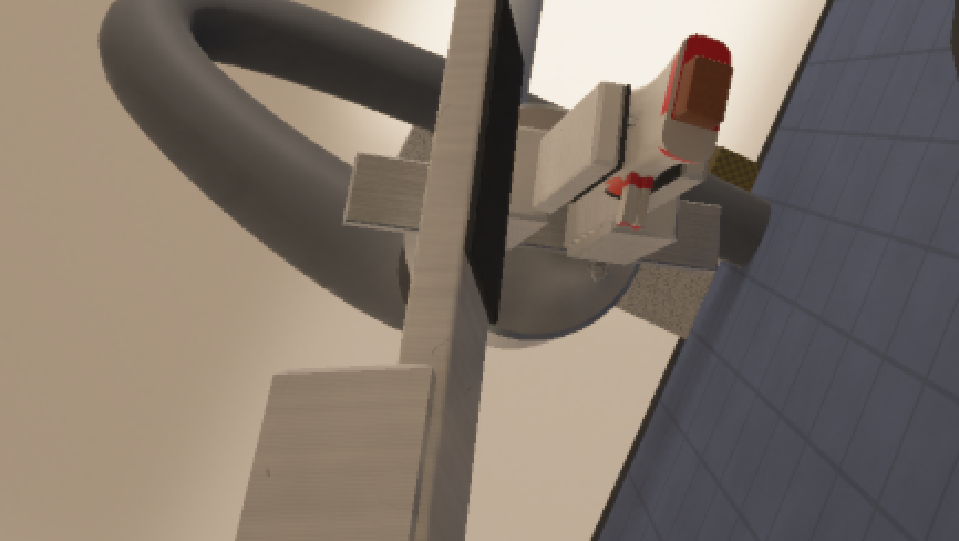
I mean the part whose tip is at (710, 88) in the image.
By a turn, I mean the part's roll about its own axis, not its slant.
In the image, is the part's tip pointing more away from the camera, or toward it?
Toward

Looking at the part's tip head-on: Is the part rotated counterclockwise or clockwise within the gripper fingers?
Clockwise
